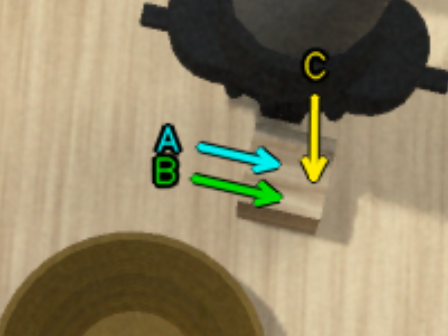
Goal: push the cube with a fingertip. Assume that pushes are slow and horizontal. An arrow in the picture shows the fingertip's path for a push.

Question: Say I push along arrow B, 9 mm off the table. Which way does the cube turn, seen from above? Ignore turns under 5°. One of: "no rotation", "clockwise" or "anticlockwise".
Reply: anticlockwise
